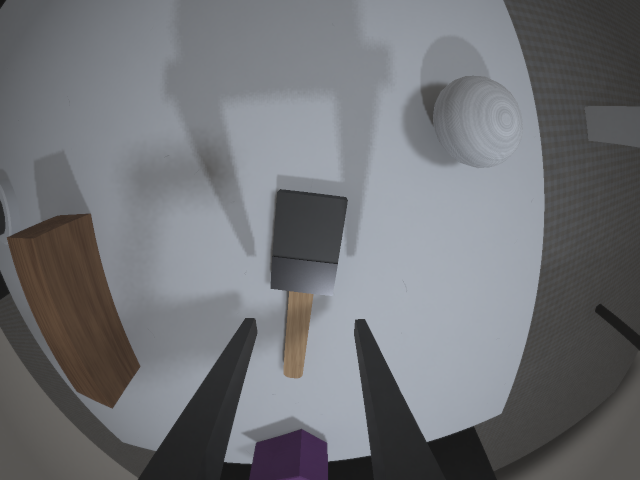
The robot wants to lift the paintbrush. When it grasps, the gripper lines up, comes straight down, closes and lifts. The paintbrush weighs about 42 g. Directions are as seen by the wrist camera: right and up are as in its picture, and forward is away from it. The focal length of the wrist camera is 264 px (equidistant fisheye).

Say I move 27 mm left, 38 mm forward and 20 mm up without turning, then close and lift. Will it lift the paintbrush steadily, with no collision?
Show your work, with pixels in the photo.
Open fingertips: (234, 284) and (313, 285)
Their height above the table: 3 mm
Way in: a finger hits the paintbrush at (319, 285).
Answer: No

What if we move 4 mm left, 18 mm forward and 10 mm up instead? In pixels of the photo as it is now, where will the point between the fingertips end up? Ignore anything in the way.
(300, 304)

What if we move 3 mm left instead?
(300, 326)
